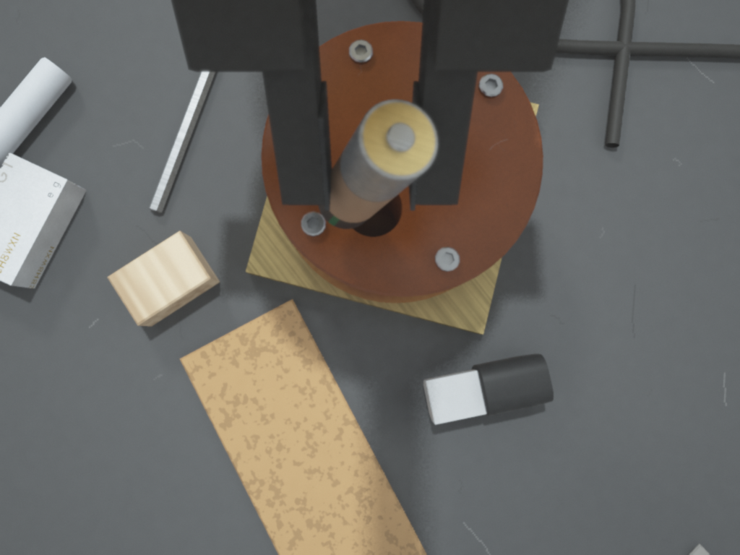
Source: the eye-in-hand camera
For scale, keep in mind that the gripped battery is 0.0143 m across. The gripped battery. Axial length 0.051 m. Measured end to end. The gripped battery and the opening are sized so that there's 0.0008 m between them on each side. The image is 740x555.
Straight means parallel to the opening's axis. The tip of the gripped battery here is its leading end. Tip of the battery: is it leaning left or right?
Left.

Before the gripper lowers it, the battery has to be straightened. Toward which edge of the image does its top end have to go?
Left

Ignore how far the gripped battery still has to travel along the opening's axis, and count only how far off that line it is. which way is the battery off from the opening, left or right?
left

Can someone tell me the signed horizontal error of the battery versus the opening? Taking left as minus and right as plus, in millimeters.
-7.3 mm

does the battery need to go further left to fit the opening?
no
